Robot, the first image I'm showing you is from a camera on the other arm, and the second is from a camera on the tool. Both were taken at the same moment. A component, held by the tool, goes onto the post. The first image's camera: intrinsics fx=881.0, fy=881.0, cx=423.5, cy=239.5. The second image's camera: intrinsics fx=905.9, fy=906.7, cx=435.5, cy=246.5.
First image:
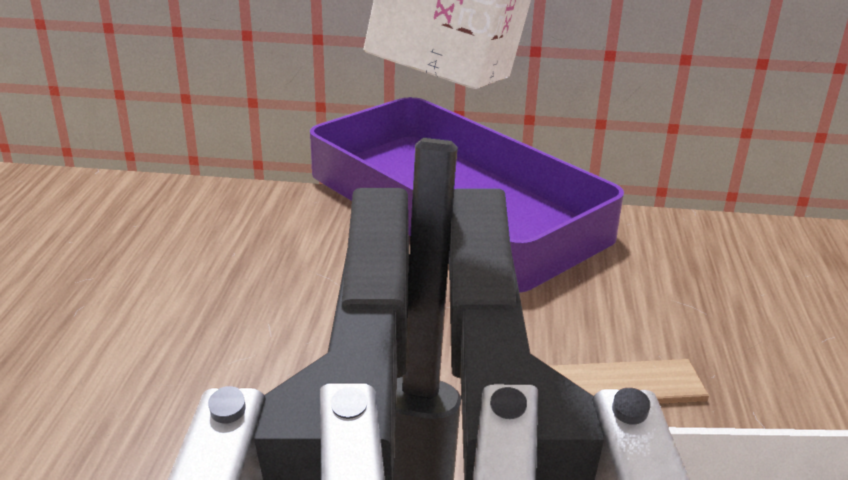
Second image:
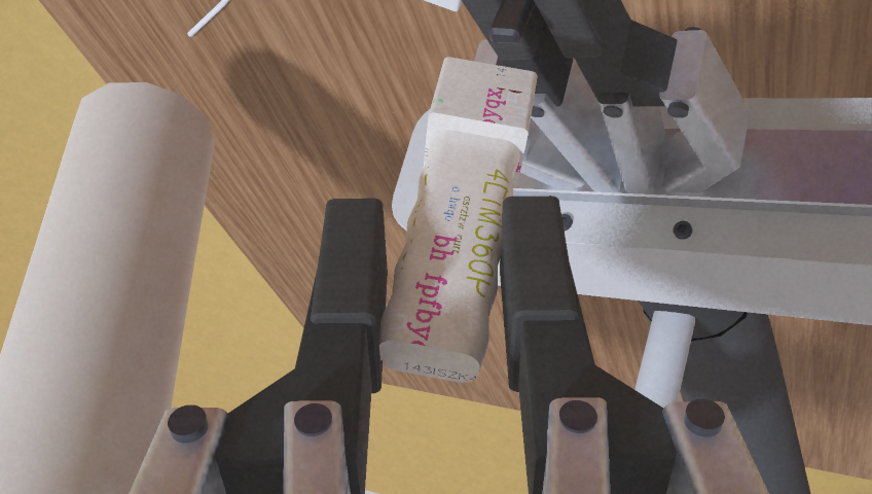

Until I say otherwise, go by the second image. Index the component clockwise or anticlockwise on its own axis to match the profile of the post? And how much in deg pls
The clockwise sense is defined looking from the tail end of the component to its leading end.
anticlockwise, 13°

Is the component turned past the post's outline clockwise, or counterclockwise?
clockwise

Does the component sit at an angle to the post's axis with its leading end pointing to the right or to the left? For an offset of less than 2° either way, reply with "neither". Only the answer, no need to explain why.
left

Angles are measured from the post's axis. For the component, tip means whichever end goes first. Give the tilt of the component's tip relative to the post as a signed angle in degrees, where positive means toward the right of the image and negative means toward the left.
-7°

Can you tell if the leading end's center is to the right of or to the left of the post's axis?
right

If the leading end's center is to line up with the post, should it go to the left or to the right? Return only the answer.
left

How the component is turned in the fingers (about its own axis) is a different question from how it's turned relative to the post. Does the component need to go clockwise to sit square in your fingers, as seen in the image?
No

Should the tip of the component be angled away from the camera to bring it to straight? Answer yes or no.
no

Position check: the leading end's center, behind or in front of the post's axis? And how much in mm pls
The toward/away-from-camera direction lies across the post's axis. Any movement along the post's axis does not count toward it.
behind, 3.1 mm
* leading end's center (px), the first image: [438, 64]
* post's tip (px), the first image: [436, 141]
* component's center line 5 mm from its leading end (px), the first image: [446, 29]
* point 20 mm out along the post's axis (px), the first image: [445, 6]
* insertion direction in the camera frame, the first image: [-0.06, 0.90, 0.43]
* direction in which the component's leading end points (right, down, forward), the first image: [-0.23, 0.89, 0.39]
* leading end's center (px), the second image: [486, 94]
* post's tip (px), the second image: [502, 38]
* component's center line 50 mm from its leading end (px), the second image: [442, 297]
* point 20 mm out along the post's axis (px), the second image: [472, 107]
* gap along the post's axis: 12.5 mm
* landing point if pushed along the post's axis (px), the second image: [504, 52]
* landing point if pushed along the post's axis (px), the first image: [432, 148]

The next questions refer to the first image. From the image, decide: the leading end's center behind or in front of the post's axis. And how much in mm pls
in front, 3.3 mm

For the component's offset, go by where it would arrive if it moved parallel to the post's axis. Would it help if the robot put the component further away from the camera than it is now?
Yes
